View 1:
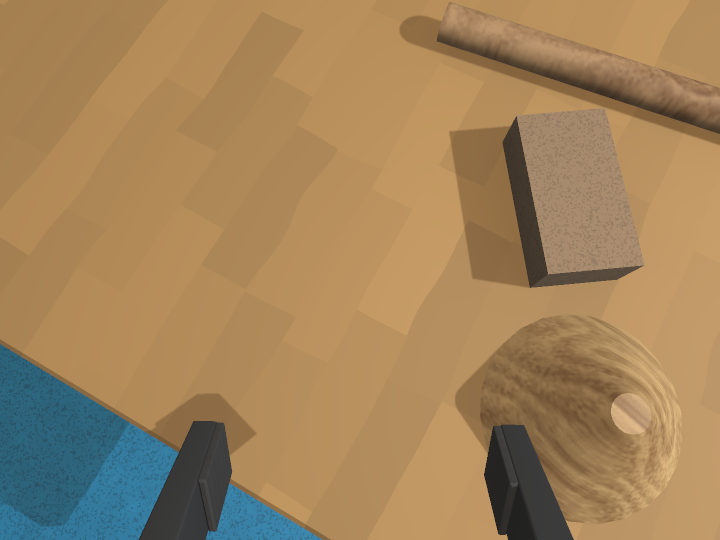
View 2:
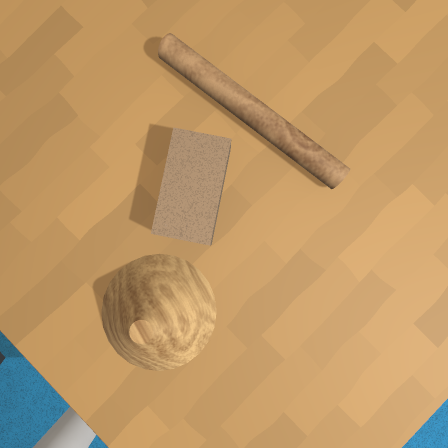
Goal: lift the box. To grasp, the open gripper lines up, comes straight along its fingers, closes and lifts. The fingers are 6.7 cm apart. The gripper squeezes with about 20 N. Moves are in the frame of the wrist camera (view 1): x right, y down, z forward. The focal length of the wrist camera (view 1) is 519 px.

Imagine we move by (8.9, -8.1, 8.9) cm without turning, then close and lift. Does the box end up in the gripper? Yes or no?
Yes
